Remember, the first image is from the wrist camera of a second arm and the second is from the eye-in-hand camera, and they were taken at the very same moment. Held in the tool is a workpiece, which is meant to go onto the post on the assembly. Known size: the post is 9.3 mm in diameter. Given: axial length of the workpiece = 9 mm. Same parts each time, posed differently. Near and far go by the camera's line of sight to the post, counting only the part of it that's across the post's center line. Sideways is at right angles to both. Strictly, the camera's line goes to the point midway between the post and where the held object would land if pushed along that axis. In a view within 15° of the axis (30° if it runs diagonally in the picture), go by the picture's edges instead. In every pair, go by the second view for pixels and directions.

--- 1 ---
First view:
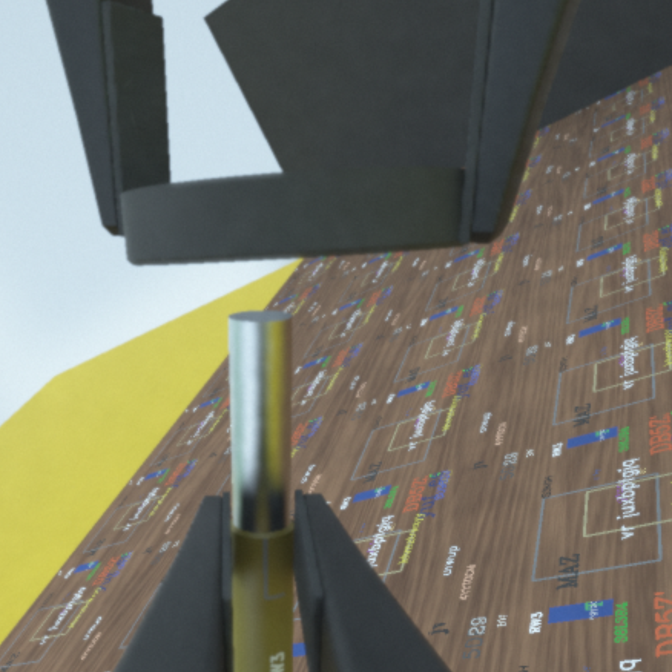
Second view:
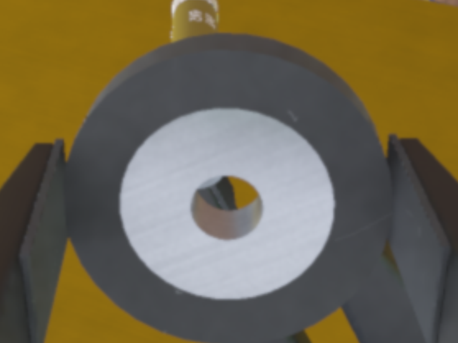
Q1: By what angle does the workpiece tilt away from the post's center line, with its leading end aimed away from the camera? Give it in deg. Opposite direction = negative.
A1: 4
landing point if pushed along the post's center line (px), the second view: [226, 154]

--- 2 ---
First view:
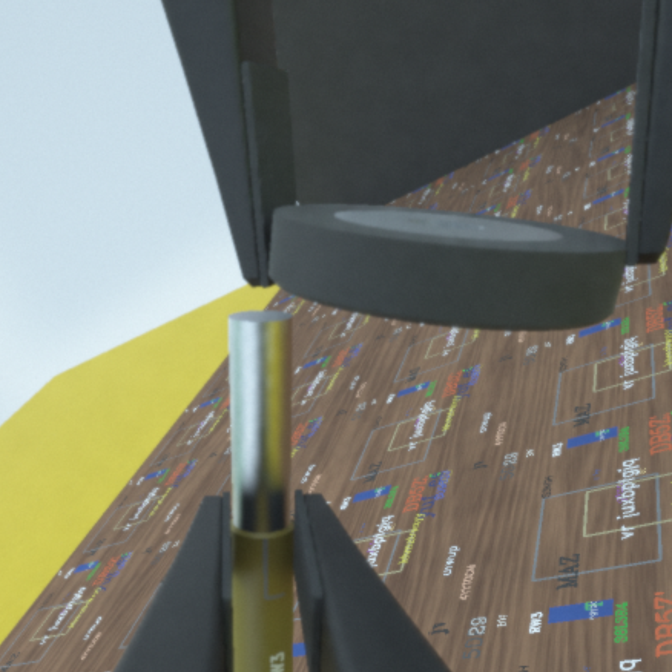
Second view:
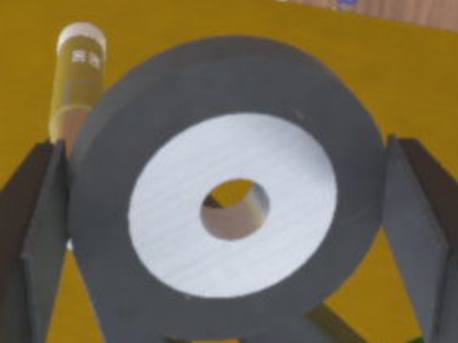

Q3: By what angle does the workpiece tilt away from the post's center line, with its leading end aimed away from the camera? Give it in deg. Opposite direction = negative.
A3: 0
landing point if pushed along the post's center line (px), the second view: [218, 168]

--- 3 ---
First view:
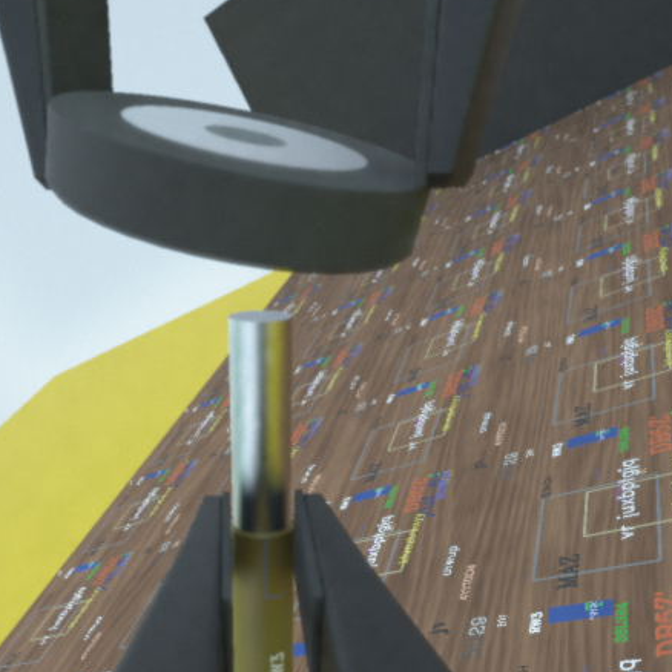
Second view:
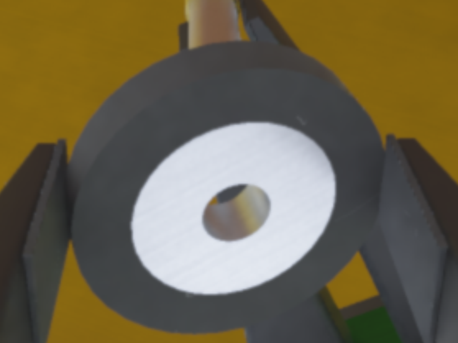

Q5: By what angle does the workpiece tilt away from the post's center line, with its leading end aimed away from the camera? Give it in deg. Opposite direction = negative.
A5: -5
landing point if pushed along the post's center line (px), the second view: [216, 130]

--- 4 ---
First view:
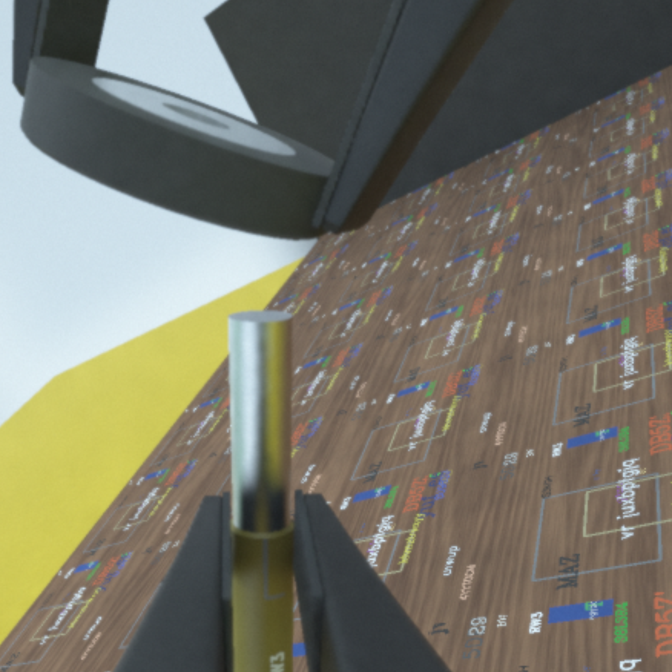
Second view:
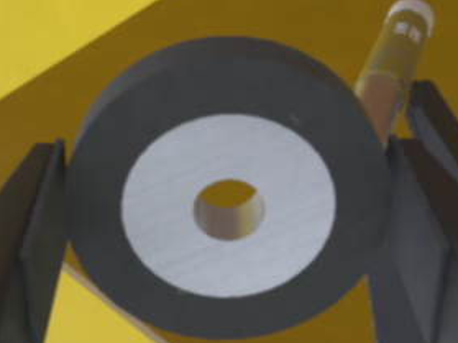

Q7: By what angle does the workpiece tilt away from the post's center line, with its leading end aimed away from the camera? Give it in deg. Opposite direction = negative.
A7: 9
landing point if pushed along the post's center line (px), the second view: [260, 127]
